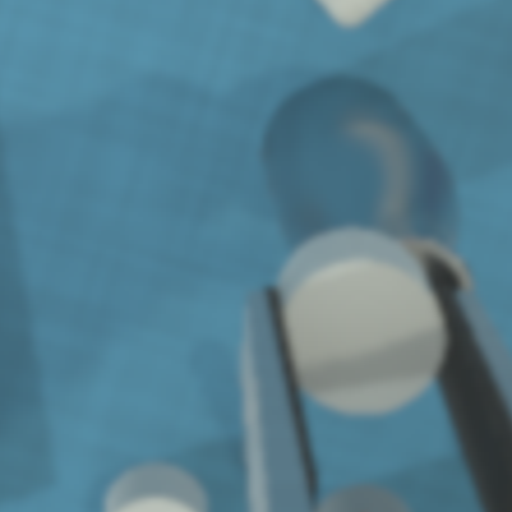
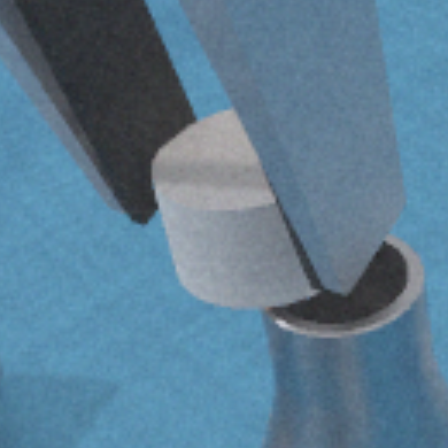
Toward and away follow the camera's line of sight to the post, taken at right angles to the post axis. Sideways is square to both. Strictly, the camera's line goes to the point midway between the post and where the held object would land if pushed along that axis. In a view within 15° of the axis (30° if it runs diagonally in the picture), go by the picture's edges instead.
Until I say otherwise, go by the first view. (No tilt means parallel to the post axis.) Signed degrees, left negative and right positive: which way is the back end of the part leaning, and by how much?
-3°
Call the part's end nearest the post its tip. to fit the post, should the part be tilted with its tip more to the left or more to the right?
left
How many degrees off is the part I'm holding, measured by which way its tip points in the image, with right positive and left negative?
3°
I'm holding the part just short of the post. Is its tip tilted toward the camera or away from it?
Away from the camera.
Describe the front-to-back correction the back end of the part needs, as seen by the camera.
Leaning away from the camera
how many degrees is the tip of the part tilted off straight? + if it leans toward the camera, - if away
-3°
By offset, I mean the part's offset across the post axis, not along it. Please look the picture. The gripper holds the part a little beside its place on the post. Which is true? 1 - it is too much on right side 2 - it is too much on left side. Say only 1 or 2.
2
